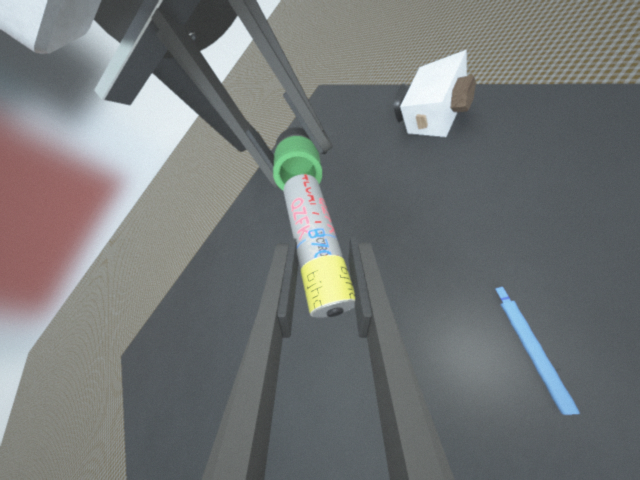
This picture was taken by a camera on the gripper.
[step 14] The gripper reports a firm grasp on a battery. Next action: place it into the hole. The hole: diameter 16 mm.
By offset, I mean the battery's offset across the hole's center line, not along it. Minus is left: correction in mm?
-1.1 mm
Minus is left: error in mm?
1.1 mm
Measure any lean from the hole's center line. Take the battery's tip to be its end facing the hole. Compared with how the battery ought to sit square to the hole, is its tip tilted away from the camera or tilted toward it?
Toward it
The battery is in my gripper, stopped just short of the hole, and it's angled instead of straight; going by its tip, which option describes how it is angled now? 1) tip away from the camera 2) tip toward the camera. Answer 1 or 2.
2
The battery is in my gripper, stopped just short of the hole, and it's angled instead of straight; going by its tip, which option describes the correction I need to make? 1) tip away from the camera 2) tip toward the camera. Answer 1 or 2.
1
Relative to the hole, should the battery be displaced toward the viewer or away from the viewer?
Away from the viewer
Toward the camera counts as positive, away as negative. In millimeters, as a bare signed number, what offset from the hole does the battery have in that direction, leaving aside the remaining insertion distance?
1.6
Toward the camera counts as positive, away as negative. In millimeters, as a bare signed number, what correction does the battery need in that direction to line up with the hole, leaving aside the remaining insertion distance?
-1.6
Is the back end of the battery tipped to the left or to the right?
right
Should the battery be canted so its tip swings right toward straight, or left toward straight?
Right
